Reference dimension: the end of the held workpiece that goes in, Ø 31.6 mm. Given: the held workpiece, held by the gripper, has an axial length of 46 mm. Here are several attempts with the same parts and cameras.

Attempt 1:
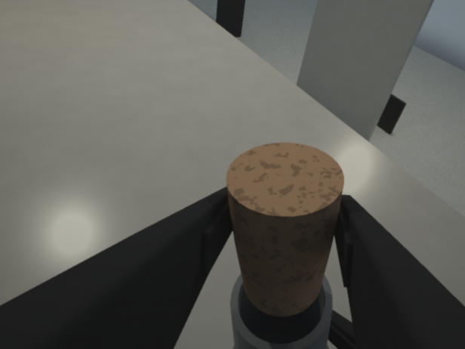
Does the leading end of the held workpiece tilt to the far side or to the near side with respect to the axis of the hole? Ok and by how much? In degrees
0.0°
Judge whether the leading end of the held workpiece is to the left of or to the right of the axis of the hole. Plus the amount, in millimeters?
0 mm
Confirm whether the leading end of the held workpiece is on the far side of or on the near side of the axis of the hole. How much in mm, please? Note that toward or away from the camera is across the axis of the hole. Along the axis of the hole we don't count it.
0 mm
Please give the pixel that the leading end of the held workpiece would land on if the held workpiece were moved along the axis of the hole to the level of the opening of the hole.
[282, 296]

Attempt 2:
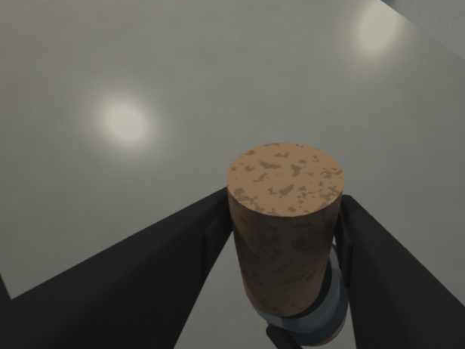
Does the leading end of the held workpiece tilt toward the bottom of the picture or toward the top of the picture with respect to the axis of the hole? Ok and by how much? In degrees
25.7° down
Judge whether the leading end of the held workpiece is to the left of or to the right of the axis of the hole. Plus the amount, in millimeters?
1 mm left
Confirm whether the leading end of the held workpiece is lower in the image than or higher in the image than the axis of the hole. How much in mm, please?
4 mm lower
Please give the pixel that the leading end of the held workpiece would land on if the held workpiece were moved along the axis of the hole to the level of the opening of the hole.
[288, 282]
